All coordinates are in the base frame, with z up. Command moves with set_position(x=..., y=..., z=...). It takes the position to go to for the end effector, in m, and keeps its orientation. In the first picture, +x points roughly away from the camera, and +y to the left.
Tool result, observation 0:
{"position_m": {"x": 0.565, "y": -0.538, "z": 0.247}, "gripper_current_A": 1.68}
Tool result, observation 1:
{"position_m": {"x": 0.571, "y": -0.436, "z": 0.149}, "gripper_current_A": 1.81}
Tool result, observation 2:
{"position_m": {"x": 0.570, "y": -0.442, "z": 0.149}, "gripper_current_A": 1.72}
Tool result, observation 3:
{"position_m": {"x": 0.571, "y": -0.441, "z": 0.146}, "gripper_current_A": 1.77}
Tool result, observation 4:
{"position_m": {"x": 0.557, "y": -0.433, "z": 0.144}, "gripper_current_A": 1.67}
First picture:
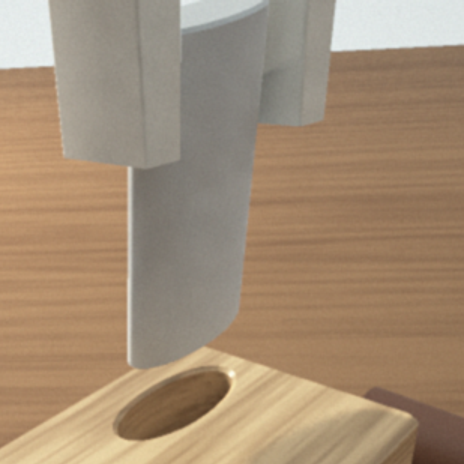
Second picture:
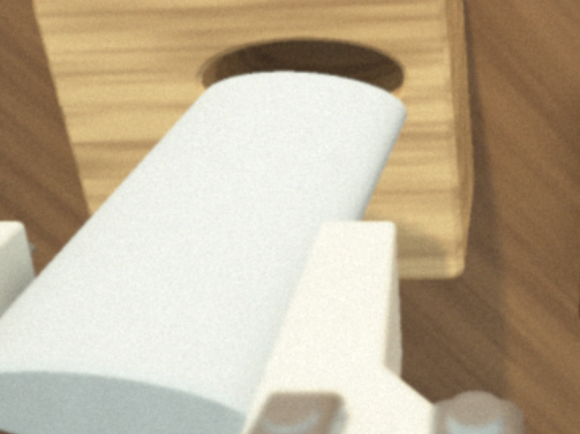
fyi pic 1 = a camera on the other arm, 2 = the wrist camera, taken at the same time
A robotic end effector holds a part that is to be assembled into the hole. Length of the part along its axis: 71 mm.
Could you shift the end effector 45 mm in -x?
set_position(x=0.512, y=-0.433, z=0.144)
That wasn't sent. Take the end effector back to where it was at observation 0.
set_position(x=0.565, y=-0.538, z=0.247)
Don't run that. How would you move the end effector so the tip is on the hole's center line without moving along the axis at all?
set_position(x=0.553, y=-0.431, z=0.144)
